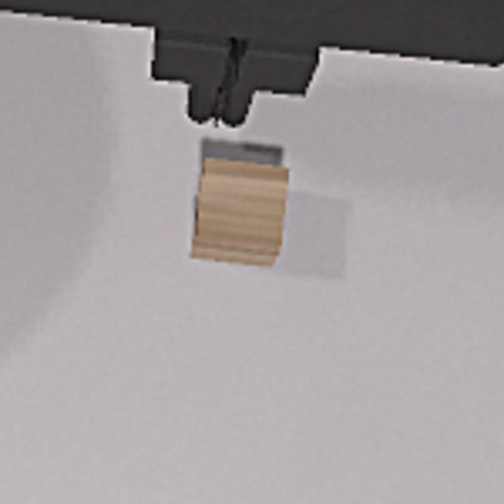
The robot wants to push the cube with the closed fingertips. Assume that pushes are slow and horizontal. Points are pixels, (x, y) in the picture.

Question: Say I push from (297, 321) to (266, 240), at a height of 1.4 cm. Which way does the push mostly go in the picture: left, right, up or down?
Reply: up

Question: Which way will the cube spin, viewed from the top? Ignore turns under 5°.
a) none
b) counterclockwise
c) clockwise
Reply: b
